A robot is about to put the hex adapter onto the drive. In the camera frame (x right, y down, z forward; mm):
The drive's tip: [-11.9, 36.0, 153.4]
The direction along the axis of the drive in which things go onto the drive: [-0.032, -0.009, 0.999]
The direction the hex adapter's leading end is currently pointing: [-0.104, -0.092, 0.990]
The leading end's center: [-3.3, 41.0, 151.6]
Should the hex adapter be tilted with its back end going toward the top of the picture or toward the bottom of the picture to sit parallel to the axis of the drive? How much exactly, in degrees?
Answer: 5° up

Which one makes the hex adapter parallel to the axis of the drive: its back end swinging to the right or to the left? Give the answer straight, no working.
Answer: left

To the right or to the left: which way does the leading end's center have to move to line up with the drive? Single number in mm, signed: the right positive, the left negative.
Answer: -8.6

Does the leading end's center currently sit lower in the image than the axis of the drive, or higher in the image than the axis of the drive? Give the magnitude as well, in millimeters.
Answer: 5.0 mm lower
